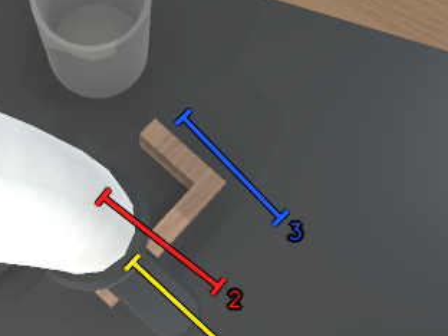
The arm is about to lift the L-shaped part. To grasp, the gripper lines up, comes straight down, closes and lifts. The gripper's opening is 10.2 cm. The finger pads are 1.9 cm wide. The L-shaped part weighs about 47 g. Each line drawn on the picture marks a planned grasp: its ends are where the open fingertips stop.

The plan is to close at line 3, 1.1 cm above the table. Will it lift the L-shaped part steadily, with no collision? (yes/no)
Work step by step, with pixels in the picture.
Open fingertips: [183, 117] and [280, 218]
Way in: clear.
Between the pads: nothing. They close 0.6 cm to the side of it.
Answer: no
